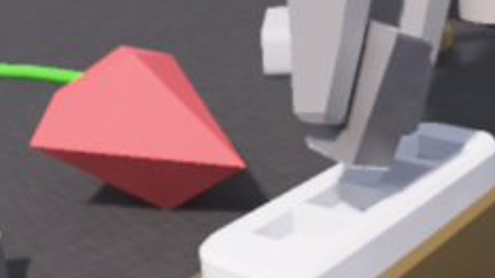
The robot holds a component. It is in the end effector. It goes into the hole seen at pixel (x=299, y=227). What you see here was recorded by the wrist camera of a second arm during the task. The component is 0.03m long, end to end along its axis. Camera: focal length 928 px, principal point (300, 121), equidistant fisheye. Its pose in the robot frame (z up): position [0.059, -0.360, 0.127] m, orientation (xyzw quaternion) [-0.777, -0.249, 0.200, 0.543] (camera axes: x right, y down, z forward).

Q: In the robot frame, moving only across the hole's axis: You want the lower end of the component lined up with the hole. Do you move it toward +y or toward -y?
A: -y
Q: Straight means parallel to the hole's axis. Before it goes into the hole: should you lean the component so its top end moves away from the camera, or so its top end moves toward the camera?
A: toward
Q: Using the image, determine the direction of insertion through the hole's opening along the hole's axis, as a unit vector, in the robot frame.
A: [0.00, 0.00, -1.00]
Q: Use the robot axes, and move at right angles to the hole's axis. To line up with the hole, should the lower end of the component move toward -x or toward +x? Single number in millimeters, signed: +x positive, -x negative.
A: -3
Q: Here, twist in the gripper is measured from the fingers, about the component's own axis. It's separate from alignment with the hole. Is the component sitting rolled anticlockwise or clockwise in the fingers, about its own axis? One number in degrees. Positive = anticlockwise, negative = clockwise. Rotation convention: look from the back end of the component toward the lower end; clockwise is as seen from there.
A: 7
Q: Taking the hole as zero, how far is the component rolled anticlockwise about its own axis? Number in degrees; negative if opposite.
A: -7
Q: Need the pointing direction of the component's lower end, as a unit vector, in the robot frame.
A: [-0.19, -0.33, -0.92]
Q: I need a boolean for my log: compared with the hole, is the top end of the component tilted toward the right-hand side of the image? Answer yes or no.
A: yes
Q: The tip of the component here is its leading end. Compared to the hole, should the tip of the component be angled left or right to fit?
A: Right.
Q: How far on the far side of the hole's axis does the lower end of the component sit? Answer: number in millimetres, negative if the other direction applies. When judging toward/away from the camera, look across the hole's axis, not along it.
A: 9
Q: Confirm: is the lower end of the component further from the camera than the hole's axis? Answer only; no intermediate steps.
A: yes
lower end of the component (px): (346, 158)
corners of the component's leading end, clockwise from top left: (309, 147), (343, 150), (383, 170), (349, 168)
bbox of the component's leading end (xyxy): [309, 147, 383, 170]
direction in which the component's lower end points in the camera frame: [-0.31, 0.93, 0.17]
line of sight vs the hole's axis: 64 deg
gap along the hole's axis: 12 mm
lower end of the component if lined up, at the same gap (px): (297, 177)
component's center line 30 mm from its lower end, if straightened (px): (343, 26)
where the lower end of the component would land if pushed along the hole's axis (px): (347, 207)
